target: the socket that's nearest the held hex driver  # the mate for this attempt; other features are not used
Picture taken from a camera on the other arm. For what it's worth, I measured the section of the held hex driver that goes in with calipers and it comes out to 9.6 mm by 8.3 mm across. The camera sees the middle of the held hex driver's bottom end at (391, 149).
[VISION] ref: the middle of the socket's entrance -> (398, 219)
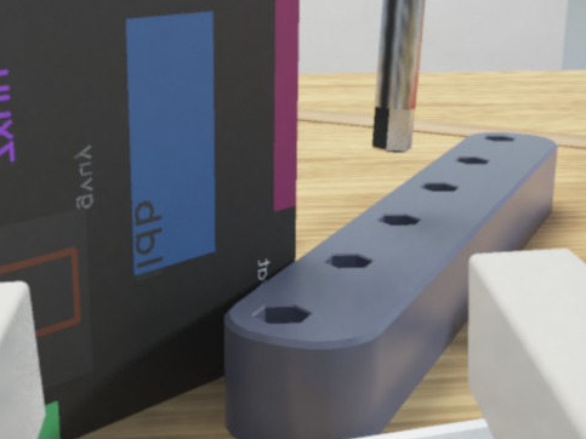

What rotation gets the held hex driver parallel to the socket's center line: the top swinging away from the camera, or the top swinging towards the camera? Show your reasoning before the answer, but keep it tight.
If it were straight, the held hex driver would be seen about 78° from end-on
It's seen about 81° from end-on
Its top leans 81 - 78 = 3° away from the camera, so its leading end points towards the camera
So: Towards
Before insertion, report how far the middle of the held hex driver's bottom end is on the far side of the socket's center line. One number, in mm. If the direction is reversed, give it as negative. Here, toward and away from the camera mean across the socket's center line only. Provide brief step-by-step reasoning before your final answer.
Leading end at (391, 149), socket at (398, 219)
Gap along the axis ≈ 15.5 mm
Pushed straight in, it lands at (388, 214)
Its miss has a component of 4.7 px away from the camera
Scale that way ≈ 1.16 px/mm
Offset = 4.7 / 1.16 = 4.1 mm
So: 4.1
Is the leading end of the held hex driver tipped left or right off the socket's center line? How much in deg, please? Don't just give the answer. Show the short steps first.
Leading end at (391, 149)
20 mm back along its center line: (398, 62)
If it were straight, that would be at (395, 62)
The difference has a component of 3.5 px right
At about 4.43 px/mm, that's 3.5 / 4.43 = 0.8 mm
Its top leans asin(0.8 / 20) = 2° that way, so its leading end points left
So: 2° left
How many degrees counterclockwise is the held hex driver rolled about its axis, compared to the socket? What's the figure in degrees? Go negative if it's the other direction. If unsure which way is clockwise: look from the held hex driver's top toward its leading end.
4
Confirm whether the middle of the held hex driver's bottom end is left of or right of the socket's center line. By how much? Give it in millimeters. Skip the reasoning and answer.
2.4 mm left
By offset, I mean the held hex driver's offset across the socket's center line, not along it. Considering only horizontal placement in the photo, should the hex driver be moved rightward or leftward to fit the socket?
It should be moved rightward.
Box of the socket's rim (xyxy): [377, 214, 419, 225]
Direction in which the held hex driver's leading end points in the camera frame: [-0.06, 0.96, 0.27]
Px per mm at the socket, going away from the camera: 1.2
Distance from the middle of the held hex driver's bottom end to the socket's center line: 4.7 mm
